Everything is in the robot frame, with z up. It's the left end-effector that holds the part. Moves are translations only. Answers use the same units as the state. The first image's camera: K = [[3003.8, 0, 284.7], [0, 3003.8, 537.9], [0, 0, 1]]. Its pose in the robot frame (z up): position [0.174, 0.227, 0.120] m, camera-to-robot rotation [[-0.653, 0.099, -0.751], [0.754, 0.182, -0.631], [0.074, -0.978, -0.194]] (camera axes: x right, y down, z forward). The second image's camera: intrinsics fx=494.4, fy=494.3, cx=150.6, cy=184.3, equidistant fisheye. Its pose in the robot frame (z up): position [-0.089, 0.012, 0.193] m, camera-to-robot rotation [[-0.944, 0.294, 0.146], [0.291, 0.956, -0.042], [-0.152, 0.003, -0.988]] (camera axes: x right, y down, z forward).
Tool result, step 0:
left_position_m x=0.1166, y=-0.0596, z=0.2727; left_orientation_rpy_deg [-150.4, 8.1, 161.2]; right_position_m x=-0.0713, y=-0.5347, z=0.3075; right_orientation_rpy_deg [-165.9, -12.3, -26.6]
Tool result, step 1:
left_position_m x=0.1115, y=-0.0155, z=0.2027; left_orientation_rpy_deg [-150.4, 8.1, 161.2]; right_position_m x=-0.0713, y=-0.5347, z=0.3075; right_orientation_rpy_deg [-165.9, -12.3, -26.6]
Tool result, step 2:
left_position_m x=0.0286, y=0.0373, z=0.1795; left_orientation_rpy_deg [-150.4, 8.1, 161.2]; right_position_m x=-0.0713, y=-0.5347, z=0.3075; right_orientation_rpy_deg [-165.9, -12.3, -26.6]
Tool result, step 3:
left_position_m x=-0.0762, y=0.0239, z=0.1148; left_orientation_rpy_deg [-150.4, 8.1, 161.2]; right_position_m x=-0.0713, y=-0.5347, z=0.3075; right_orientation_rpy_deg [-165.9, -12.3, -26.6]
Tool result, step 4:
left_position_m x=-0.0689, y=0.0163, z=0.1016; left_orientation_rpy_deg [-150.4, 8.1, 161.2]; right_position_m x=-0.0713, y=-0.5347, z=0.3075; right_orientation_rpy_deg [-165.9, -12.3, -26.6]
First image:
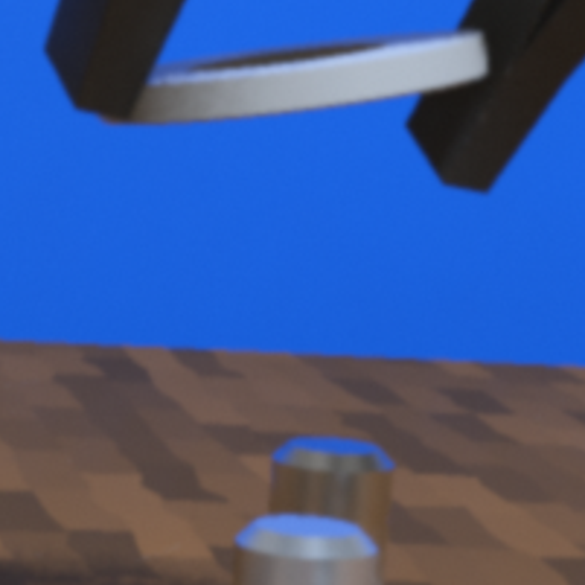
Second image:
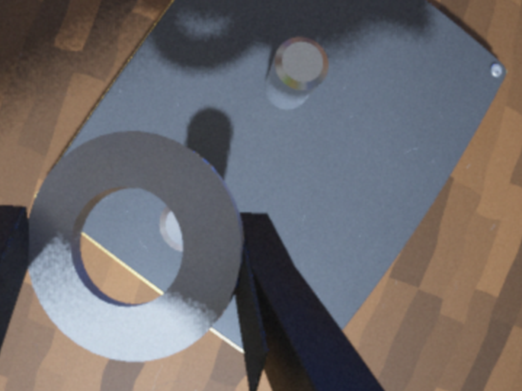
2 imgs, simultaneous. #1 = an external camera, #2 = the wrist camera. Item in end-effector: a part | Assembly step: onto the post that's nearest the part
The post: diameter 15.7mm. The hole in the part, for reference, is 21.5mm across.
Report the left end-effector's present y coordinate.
0.0163

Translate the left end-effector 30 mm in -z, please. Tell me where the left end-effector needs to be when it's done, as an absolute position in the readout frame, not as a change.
x=-0.0689, y=0.0163, z=0.0716

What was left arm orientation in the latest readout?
[-150.4, 8.1, 161.2]
